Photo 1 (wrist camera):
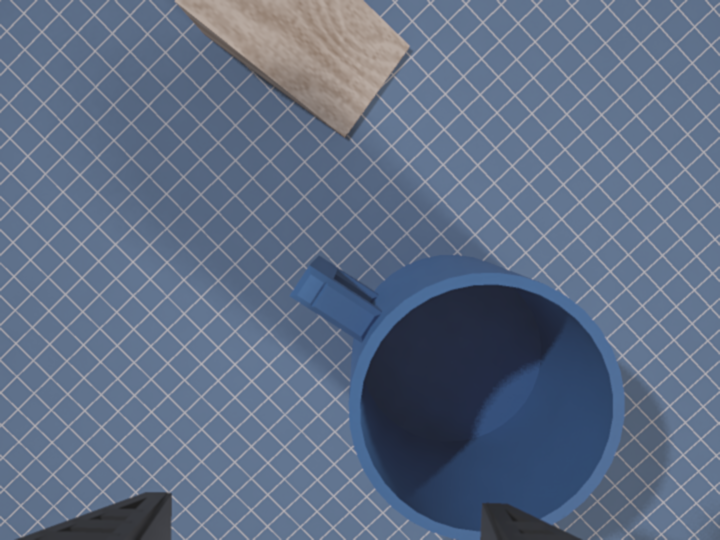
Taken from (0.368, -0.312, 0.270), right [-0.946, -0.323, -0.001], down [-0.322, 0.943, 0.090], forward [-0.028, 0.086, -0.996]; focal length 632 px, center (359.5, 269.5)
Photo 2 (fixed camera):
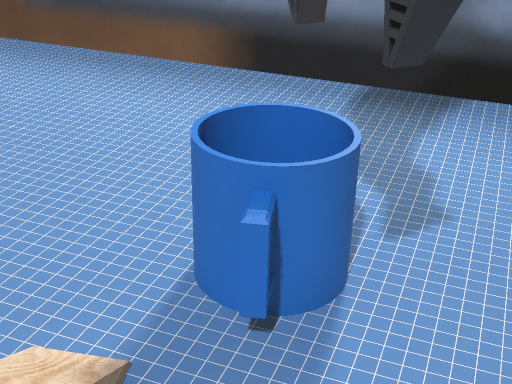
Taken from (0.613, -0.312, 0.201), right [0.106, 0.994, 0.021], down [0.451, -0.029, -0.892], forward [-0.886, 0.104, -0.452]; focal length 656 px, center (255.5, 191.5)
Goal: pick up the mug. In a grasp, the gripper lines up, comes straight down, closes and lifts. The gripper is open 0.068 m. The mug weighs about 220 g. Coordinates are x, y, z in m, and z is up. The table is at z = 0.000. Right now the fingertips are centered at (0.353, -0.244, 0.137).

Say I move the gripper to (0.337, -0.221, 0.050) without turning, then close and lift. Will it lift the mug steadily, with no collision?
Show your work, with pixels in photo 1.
Open fingertips: (264, 476) and (453, 483)
Their height above the table: 0.050 m
Way in: a finger hits the mug at (468, 529).
Answer: No
